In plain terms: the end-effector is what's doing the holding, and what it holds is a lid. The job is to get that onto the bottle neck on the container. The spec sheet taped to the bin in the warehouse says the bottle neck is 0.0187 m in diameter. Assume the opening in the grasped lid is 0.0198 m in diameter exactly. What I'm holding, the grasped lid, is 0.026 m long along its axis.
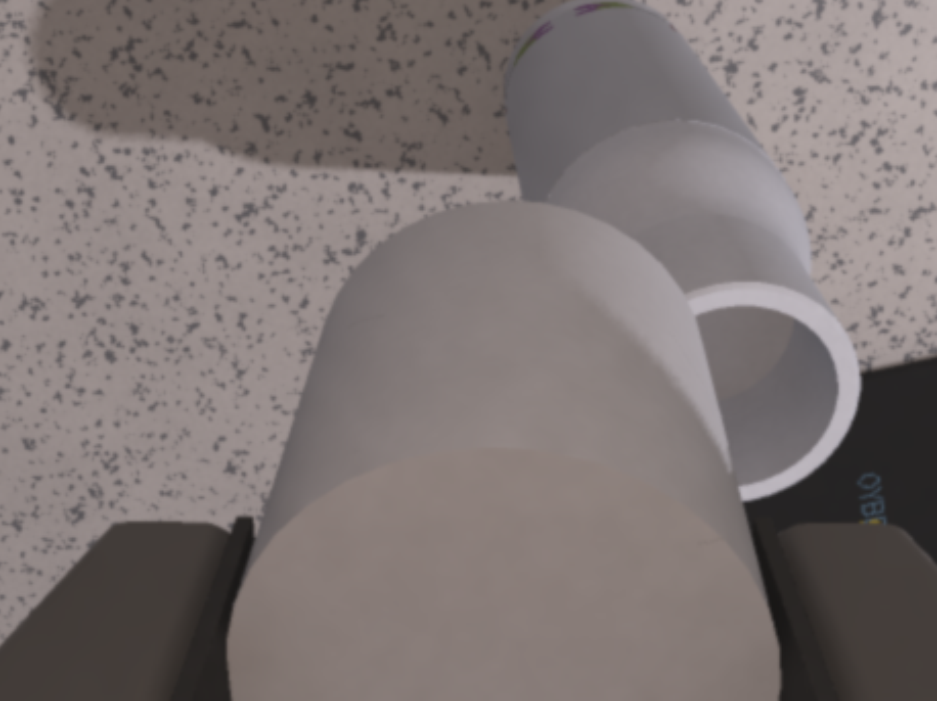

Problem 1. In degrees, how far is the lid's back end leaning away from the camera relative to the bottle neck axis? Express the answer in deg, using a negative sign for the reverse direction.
-2

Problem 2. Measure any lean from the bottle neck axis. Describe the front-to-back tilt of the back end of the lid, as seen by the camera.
Leaning toward the camera

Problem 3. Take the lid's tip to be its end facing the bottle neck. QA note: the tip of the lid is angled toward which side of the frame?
Right

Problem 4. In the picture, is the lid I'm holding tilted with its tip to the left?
No

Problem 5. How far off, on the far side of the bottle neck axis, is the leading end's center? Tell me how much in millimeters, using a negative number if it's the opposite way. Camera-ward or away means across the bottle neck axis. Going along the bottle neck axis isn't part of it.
-13.2

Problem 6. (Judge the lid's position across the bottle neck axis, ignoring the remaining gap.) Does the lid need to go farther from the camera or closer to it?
Farther from the camera, by 13.2 mm.

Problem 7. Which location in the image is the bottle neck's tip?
(733, 399)

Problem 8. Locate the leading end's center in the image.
(510, 376)

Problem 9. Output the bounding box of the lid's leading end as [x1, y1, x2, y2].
[320, 199, 704, 535]

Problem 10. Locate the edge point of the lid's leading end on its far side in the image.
(561, 530)

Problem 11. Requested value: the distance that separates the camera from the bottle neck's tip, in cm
9.7 cm

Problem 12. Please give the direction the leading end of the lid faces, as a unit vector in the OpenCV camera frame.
[0.06, -0.38, 0.92]

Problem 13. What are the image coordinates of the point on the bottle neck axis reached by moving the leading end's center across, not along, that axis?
(771, 486)

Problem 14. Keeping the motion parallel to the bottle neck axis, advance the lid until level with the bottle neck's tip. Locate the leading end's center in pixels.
(499, 298)
